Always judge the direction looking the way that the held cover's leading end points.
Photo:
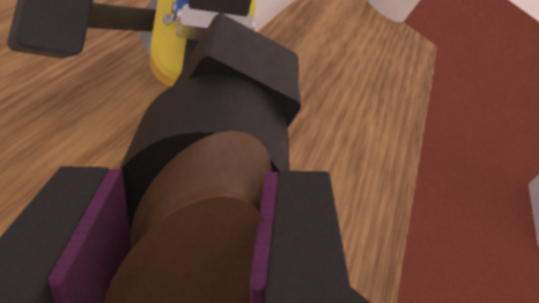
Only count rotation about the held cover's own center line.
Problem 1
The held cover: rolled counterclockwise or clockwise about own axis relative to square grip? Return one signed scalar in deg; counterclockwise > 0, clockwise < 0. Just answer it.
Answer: -31
